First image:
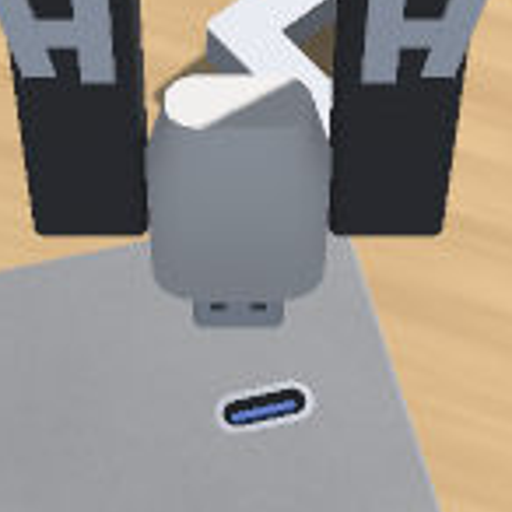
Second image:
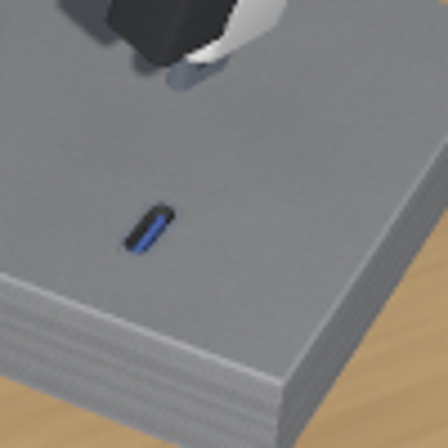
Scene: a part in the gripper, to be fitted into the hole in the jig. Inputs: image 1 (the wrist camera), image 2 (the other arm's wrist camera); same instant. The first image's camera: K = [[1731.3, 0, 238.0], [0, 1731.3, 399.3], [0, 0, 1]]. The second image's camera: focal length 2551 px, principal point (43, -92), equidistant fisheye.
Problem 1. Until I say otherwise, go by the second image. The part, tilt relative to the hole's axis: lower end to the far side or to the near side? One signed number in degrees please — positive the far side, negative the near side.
+5.4

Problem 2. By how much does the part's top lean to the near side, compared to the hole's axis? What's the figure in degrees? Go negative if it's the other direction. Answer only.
+5.4

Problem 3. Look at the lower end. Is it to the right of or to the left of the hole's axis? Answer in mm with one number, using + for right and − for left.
+3.1

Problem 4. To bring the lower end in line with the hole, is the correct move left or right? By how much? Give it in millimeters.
3.1 mm left

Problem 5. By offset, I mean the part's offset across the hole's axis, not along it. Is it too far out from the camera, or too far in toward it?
Too far out from the camera, 2.5 mm.

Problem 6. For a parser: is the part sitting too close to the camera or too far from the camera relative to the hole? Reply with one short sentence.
It is too far from the camera.

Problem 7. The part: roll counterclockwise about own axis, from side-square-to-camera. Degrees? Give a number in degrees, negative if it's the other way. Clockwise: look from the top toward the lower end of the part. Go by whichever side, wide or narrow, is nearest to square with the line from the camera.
-27.0

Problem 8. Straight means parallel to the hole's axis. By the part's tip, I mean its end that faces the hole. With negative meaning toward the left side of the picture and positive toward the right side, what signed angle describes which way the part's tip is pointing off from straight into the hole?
-12.8°

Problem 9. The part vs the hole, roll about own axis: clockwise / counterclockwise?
Clockwise

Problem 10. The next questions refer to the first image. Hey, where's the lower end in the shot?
(238, 319)

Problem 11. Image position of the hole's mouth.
(264, 407)

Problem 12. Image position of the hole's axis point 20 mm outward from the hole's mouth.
(282, 323)

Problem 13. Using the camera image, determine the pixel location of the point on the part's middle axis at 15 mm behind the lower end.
(238, 208)

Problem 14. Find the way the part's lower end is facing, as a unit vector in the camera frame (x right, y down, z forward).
[0.00, 0.59, 0.81]

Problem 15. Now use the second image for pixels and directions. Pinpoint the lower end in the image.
(195, 73)

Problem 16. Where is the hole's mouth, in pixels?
(149, 228)

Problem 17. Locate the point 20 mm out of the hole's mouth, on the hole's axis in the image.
(163, 73)

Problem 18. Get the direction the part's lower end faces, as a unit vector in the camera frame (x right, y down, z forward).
[-0.25, 0.74, 0.62]

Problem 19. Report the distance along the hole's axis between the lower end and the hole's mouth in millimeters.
18.5 mm

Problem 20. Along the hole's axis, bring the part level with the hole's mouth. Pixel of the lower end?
(181, 216)

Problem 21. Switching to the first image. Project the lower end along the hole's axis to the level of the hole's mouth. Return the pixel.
(226, 397)
